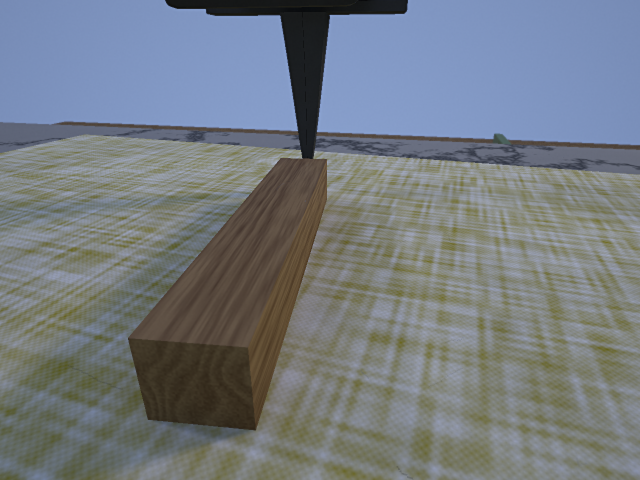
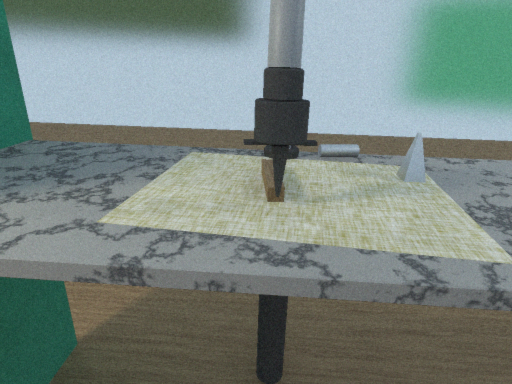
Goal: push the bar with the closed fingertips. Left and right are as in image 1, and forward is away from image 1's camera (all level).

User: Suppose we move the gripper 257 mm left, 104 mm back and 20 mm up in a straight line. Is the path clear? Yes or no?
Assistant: Yes
